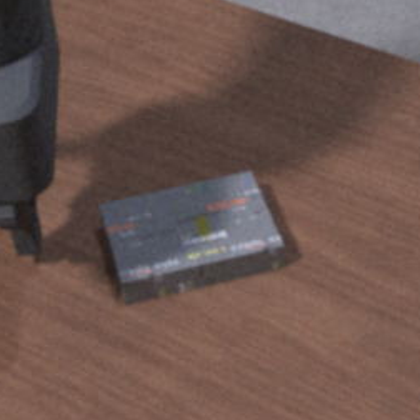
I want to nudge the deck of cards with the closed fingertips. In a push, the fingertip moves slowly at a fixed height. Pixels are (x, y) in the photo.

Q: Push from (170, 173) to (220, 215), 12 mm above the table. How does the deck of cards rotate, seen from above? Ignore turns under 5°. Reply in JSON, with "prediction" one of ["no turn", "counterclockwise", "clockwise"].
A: {"prediction": "clockwise"}
